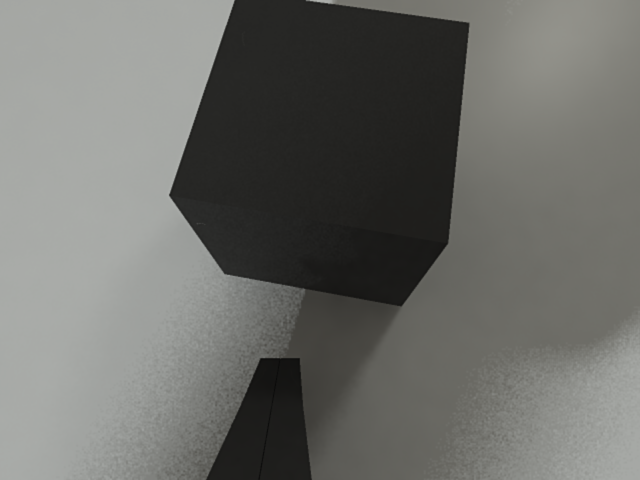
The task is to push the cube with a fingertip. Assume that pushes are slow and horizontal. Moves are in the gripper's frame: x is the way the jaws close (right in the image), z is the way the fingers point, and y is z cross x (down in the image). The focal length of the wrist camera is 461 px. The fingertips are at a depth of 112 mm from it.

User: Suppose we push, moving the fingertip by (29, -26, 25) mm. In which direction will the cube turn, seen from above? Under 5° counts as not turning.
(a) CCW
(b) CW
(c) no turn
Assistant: a

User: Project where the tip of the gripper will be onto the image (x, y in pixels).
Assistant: (393, 244)

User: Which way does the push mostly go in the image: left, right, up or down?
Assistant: up

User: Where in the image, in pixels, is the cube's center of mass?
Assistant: (329, 166)
